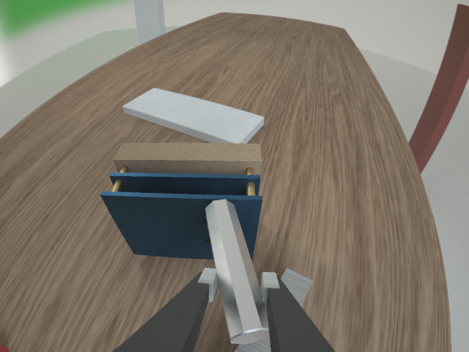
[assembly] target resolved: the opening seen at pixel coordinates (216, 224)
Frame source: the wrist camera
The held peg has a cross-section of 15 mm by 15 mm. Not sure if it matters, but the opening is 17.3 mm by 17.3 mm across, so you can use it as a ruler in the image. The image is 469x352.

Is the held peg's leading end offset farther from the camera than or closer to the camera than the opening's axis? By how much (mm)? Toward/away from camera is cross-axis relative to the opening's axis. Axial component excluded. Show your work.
Tip at (219,210), opening at (216,224)
Gap along the axis ≈ 4.1 mm
Pushed straight in, it lands at (220,203)
Its miss has a component of 20.4 px closer to the camera
Scale that way ≈ 1.06 px/mm
Offset = 20.4 / 1.06 = 19.2 mm
Final answer: 19.2 mm closer
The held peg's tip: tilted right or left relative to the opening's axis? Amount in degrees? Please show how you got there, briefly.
Tip at (219,210)
50 mm back along its center line: (240,294)
If it were straight, that would be at (214,303)
The difference has a component of 24.4 px right
At about 2.48 px/mm, that's 24.4 / 2.48 = 9.8 mm
Its back end leans asin(9.8 / 50) = 11° that way, so its tip points left
Final answer: 11° left
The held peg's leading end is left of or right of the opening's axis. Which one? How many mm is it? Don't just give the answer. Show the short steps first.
Tip at (219,210), opening at (216,224)
Gap along the axis ≈ 4.1 mm
Pushed straight in, it lands at (220,203)
Its miss has a component of 2.3 px right
Scale that way ≈ 1.77 px/mm
Offset = 2.3 / 1.77 = 1.3 mm
Final answer: 1.3 mm right
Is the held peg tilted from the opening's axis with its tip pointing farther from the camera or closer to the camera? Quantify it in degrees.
10° farther
